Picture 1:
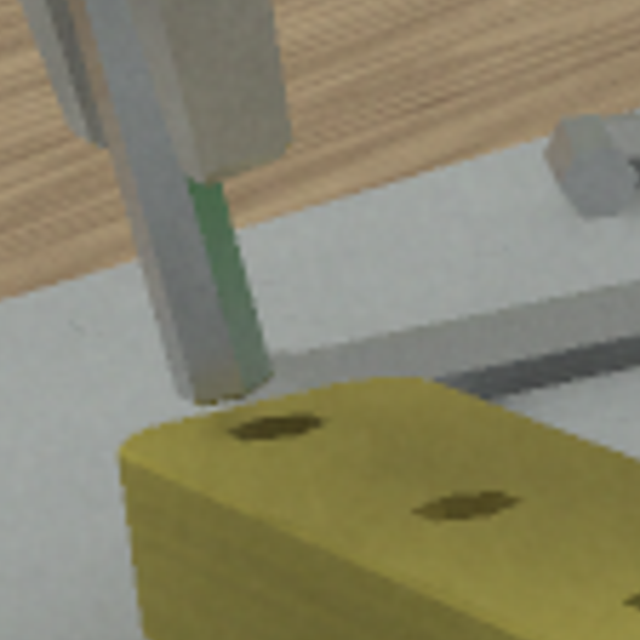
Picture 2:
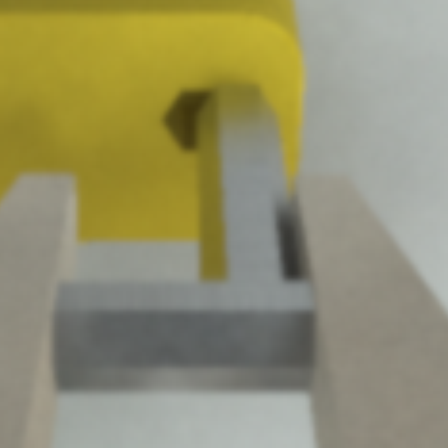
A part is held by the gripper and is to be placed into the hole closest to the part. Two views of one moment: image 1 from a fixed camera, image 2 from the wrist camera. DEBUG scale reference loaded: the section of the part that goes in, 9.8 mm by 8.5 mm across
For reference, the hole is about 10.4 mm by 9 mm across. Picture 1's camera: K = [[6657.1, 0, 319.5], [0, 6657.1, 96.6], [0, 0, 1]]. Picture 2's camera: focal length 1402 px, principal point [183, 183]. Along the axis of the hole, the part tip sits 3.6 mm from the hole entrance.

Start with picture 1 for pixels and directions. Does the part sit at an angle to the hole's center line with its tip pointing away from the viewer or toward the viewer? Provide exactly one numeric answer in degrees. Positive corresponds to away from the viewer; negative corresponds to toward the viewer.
+3
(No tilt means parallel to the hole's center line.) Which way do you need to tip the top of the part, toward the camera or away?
away
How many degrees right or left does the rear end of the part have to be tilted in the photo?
7° right.
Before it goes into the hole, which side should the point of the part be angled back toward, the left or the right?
It should be angled back toward the left.
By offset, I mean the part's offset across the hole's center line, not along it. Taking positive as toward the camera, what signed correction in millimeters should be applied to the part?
+2.7 mm
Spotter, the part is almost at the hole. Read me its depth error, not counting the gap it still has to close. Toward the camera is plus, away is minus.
-2.7 mm
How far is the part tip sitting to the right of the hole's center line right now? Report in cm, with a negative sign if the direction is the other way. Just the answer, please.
-0.43
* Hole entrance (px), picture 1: [276, 427]
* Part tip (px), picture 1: [226, 391]
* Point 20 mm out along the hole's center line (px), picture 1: [249, 227]
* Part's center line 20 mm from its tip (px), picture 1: [173, 199]
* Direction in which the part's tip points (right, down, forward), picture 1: [0.25, 0.94, 0.24]
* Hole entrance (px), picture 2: [202, 120]
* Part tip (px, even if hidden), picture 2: [236, 114]
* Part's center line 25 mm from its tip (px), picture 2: [244, 206]
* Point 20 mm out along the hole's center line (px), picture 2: [205, 211]
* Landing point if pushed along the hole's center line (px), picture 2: [235, 99]
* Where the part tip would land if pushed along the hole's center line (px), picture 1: [231, 427]
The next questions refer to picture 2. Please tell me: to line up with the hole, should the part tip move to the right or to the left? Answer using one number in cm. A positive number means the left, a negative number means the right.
+0.43
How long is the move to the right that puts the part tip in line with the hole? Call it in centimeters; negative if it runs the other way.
-0.43
